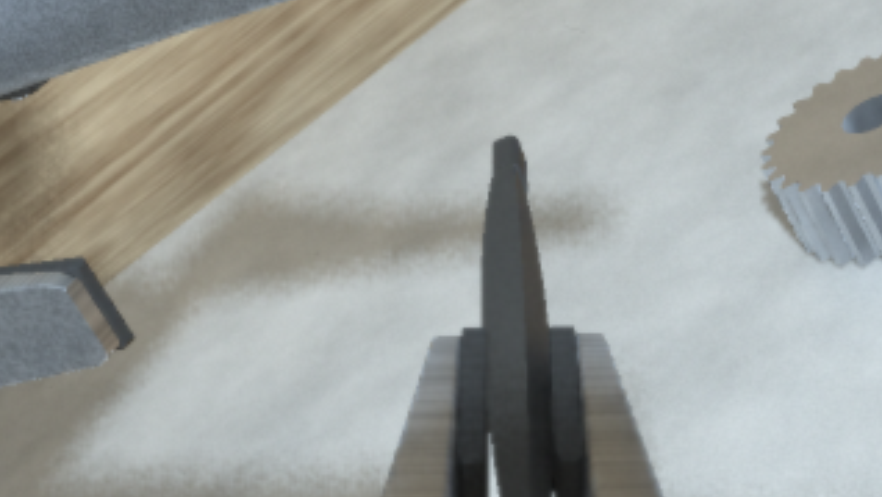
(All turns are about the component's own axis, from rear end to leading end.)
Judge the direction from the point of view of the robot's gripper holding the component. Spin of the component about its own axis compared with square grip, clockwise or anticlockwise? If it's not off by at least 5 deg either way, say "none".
Anticlockwise
